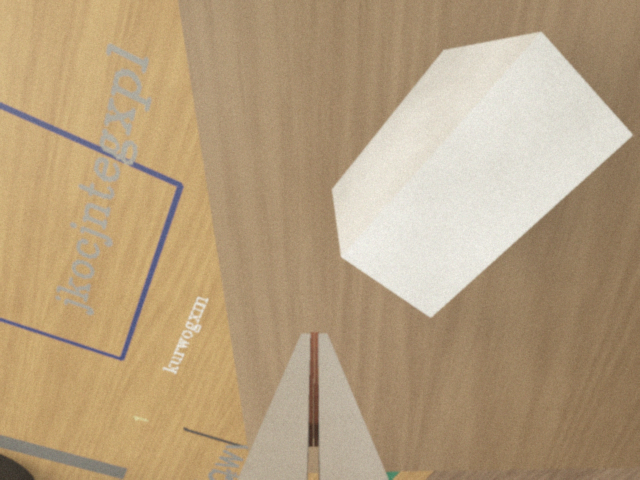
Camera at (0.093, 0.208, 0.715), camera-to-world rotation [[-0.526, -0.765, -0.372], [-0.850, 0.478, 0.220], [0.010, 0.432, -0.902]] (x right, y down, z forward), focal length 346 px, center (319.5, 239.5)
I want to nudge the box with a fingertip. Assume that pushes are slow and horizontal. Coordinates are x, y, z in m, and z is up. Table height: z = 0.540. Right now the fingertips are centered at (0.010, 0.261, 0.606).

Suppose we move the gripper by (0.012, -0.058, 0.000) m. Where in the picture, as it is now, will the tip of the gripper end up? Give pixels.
(434, 251)

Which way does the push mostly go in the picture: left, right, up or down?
right

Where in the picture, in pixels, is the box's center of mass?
(437, 170)

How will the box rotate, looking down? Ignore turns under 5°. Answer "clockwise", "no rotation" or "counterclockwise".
counterclockwise
